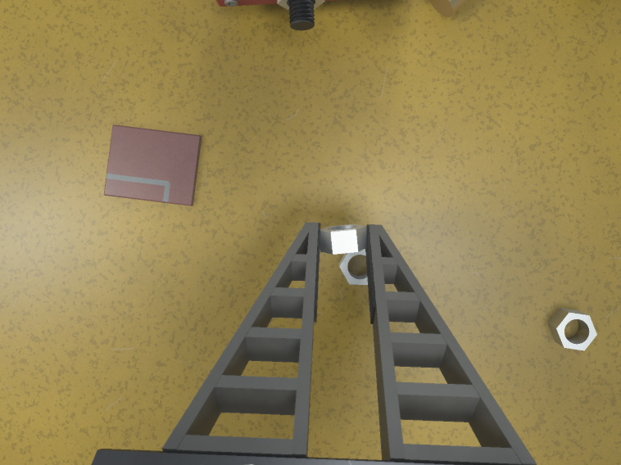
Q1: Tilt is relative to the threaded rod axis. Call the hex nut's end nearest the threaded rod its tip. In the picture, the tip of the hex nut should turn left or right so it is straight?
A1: right
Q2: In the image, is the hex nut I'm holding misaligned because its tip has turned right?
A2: No
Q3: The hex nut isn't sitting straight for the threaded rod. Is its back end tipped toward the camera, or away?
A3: Away
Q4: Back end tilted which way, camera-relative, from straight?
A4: Away from the camera.
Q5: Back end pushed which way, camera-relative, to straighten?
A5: Toward the camera.
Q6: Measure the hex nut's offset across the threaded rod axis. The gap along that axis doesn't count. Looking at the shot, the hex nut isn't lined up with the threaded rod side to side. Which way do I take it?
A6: Left
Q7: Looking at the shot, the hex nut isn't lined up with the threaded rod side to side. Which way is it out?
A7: Right
